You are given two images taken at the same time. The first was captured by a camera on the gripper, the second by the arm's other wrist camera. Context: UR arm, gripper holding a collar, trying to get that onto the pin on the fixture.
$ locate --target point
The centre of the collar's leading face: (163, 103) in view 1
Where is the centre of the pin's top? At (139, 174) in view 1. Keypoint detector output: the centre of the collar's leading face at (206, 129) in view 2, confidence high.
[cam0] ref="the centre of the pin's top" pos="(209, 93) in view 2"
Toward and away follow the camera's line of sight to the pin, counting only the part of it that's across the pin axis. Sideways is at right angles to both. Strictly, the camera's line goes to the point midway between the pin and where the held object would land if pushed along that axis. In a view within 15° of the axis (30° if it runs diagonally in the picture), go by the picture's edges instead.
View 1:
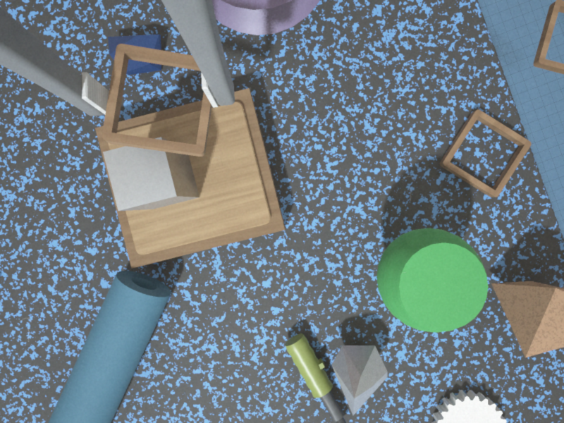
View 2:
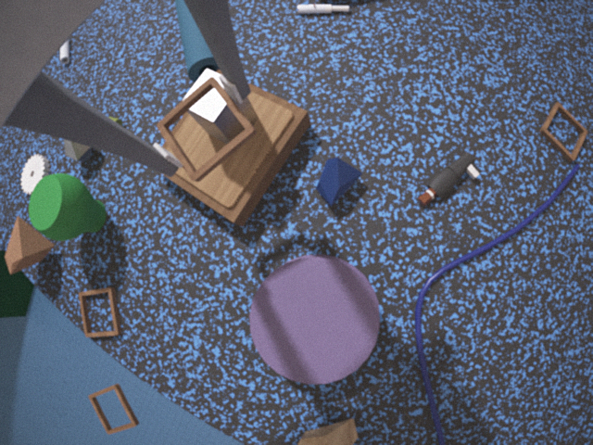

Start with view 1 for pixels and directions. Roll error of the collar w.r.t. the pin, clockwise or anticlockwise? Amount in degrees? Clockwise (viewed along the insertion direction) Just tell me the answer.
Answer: 21° clockwise
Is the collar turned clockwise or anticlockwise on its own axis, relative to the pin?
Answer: Clockwise
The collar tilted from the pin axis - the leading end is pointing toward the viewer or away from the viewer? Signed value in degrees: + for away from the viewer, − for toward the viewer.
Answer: +4
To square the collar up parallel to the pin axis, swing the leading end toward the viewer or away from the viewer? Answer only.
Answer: Toward
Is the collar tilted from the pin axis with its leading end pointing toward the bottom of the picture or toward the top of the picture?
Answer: Down
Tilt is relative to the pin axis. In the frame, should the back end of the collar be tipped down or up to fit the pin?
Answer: down
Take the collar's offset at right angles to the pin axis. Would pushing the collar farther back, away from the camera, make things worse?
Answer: No
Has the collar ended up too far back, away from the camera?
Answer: No
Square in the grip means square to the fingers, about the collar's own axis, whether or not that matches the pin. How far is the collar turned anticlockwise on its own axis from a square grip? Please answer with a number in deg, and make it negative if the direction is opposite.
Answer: -11
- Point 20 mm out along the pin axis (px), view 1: (118, 170)
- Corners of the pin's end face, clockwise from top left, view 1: (102, 152), (161, 136), (176, 196), (118, 210)
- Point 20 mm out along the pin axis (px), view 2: (195, 74)
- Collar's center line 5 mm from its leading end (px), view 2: (202, 126)
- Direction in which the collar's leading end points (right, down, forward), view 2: [0.14, 0.01, 0.99]
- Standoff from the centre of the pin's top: 1.38 cm
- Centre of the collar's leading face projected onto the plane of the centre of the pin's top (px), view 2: (216, 140)
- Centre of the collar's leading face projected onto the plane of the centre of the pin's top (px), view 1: (173, 112)
